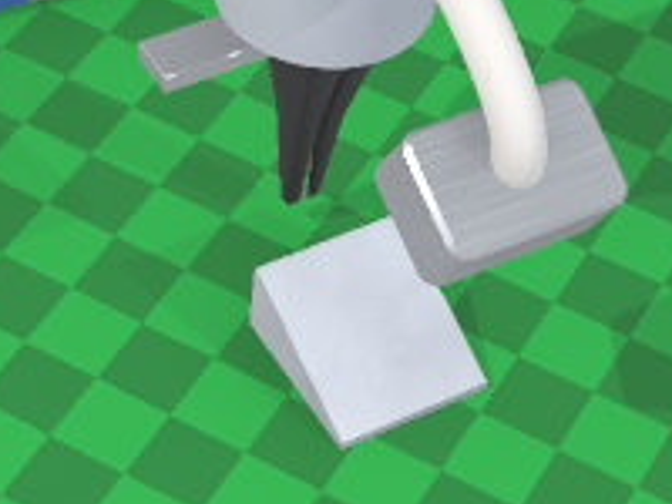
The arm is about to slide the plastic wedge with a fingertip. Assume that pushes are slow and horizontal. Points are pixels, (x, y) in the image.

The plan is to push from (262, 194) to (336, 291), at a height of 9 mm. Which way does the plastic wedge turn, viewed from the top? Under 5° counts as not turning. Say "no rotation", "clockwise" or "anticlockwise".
no rotation
